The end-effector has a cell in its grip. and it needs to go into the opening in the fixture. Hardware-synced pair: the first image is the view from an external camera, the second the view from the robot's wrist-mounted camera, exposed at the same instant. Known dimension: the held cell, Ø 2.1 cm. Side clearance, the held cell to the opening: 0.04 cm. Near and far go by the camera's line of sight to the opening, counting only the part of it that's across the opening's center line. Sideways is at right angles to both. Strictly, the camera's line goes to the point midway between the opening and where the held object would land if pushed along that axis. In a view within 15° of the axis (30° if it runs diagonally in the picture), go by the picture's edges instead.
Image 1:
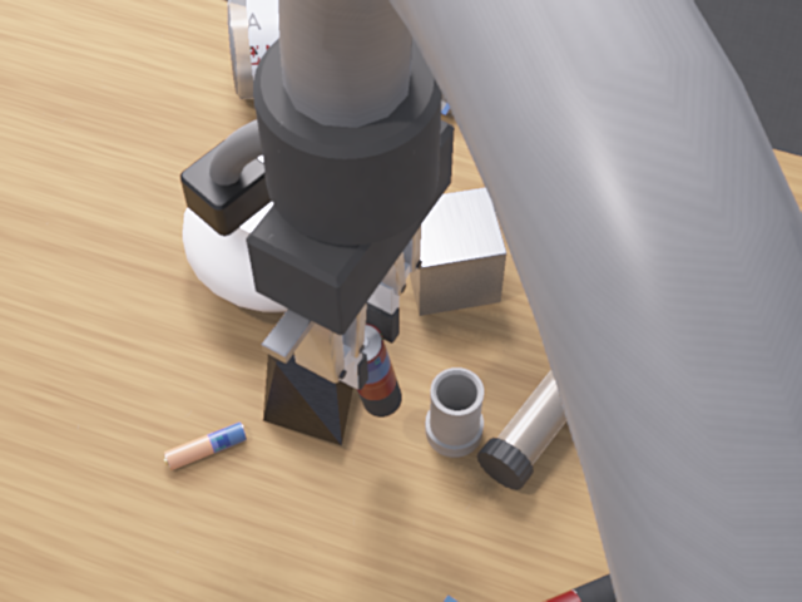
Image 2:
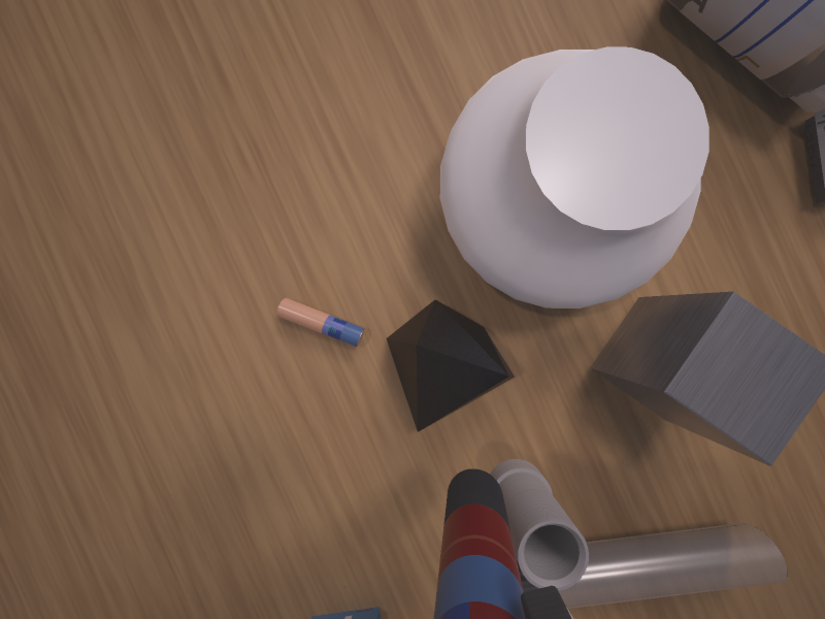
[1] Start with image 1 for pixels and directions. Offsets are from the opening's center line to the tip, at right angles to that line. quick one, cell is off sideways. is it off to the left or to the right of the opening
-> to the left
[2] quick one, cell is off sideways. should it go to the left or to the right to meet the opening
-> to the right
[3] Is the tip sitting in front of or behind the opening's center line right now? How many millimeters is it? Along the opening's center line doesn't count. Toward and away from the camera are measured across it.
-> 6 mm in front
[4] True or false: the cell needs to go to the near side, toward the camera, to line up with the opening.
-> False
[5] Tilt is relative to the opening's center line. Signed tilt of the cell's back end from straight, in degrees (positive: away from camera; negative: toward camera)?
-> -6°
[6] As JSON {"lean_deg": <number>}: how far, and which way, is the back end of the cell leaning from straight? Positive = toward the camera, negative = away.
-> {"lean_deg": 6}
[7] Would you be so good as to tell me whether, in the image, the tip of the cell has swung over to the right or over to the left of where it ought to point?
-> It has swung 7° over to the right.
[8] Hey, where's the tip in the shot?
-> (382, 398)
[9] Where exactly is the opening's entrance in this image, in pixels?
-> (457, 391)
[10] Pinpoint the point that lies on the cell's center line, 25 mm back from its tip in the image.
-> (375, 380)
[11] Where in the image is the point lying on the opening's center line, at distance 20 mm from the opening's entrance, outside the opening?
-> (458, 372)
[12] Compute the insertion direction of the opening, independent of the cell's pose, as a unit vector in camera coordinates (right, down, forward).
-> [0.00, 0.52, 0.85]
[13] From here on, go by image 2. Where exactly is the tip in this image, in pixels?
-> (474, 496)
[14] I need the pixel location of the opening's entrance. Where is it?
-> (553, 555)
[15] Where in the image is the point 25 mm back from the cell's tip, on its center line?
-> (477, 540)
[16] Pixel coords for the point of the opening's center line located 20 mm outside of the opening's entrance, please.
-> (579, 602)
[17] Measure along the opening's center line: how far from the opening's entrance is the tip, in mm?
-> 2 mm
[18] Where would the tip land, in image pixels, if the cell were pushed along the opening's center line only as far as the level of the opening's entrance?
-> (474, 493)
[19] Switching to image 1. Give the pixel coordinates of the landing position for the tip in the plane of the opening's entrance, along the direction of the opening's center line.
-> (382, 400)
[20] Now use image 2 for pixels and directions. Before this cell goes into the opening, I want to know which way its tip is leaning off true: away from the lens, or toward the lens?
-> Away from the lens
